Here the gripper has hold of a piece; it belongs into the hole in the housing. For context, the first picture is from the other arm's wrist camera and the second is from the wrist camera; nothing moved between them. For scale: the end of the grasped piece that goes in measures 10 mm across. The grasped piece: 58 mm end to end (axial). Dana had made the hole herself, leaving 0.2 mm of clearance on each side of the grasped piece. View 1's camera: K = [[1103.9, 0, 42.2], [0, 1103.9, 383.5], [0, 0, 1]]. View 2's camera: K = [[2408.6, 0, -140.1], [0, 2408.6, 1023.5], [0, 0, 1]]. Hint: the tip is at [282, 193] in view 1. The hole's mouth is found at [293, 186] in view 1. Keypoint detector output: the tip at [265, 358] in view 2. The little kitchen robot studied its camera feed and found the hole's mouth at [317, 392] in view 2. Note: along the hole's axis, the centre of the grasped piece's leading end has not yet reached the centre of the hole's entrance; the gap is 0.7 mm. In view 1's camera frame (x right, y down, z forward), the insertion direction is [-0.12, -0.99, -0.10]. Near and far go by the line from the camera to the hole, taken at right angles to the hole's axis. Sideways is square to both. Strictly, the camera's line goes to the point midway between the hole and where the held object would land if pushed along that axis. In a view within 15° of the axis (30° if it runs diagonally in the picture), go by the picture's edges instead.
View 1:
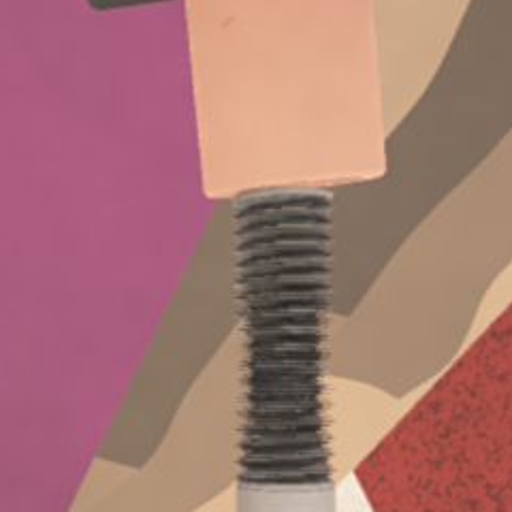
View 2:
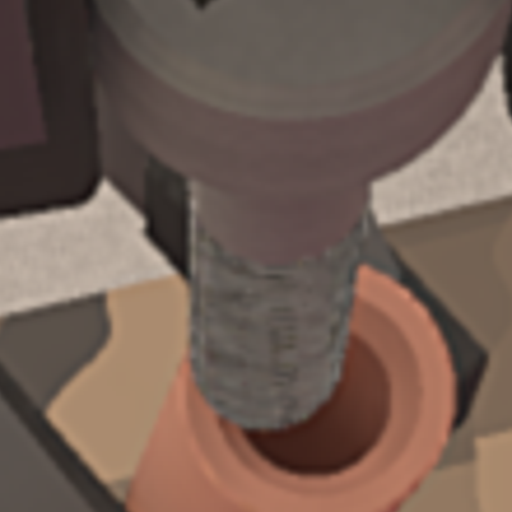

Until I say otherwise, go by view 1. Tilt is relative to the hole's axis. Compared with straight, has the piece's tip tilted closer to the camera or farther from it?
Farther from the camera.
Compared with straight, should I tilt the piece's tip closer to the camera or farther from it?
Closer to the camera.
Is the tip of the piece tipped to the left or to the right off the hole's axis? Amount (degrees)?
4° right
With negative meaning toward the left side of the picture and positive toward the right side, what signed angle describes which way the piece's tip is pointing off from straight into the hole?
+4°
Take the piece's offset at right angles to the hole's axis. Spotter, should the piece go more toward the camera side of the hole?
No
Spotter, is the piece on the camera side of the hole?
Yes
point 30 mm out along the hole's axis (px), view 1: [320, 475]
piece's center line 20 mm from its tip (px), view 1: [284, 396]
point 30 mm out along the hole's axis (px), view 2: [424, 222]
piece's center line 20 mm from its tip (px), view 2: [275, 238]
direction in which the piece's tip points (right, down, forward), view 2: [0.14, 0.07, 0.99]
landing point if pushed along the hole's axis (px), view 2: [263, 361]
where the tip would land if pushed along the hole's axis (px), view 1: [281, 186]
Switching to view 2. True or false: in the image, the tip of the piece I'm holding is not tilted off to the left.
True
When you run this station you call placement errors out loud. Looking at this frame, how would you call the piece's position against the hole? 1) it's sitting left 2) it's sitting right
1
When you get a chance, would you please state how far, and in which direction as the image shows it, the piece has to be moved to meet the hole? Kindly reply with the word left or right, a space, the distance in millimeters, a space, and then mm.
right 4.0 mm
